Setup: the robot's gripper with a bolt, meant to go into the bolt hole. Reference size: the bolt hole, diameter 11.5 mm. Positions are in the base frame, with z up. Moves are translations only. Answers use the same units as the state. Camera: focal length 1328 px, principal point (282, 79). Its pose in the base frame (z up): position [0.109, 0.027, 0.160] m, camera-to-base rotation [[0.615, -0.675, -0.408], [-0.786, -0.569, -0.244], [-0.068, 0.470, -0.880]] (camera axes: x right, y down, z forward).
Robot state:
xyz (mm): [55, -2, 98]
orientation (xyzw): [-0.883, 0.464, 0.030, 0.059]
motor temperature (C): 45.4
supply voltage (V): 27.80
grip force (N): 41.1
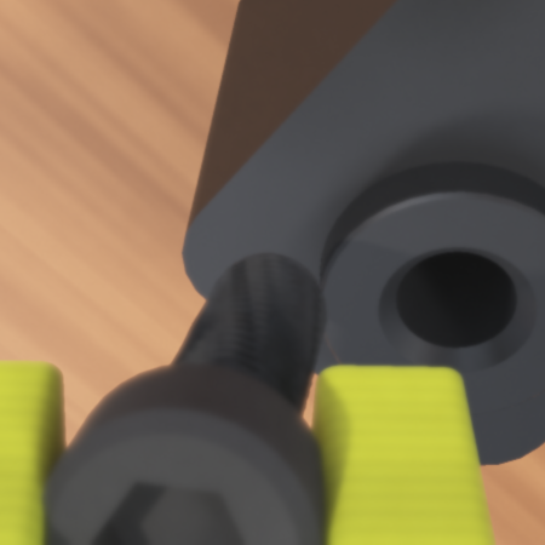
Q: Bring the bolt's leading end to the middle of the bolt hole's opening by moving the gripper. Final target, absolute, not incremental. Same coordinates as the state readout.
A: [58, -21, 86]
